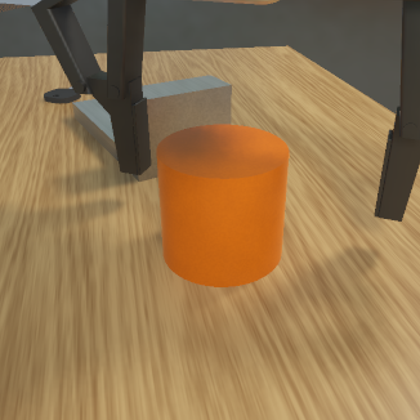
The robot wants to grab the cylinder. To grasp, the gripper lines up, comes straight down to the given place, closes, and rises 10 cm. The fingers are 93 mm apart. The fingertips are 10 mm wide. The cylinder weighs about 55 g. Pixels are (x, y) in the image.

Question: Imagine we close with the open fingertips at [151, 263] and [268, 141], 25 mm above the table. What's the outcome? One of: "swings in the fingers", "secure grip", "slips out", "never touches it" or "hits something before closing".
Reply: secure grip
